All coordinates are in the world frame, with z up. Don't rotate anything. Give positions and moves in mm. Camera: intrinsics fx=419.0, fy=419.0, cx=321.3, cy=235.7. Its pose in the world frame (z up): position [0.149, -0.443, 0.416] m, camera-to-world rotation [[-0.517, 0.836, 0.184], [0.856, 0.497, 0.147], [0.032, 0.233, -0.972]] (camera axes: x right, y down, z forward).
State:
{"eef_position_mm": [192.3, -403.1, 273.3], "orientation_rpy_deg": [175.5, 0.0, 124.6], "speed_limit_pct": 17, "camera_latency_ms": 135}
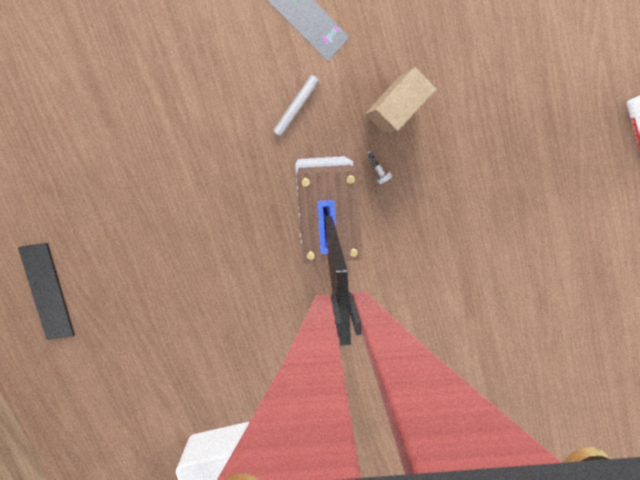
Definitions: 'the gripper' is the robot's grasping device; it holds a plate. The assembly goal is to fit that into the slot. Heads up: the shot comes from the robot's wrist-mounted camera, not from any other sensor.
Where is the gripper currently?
[192.3, -403.1, 273.3]
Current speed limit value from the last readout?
17%
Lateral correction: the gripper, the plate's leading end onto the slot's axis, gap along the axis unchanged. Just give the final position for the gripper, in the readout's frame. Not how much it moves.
[192.4, -403.1, 273.3]
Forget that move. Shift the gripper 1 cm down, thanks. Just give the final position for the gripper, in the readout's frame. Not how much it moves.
[192.3, -403.1, 263.3]
